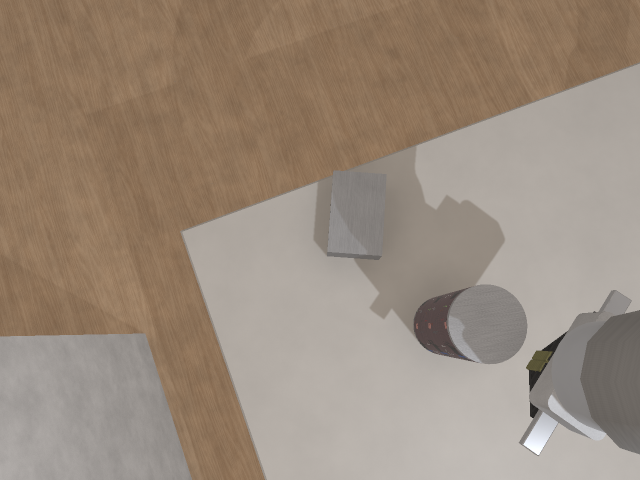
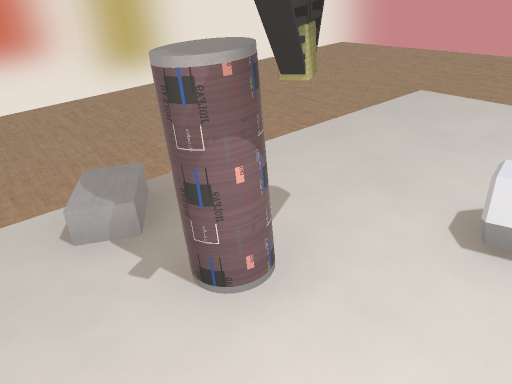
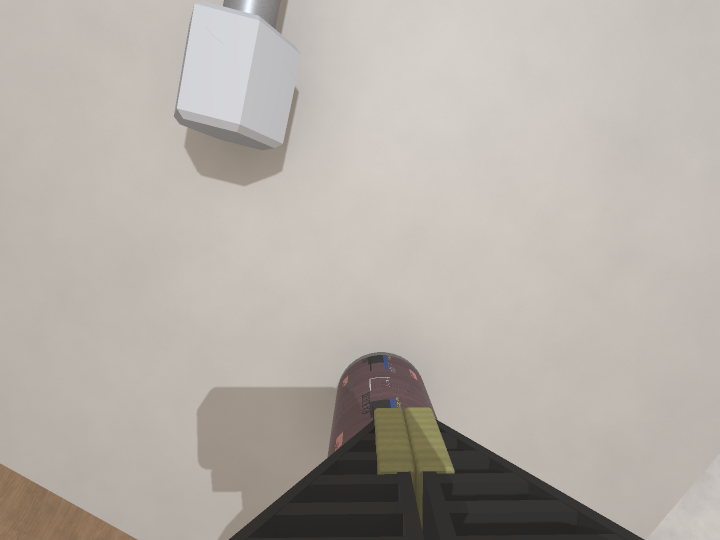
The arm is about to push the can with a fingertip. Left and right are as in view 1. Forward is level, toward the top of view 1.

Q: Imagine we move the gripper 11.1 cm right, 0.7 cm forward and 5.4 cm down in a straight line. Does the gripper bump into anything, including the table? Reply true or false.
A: false
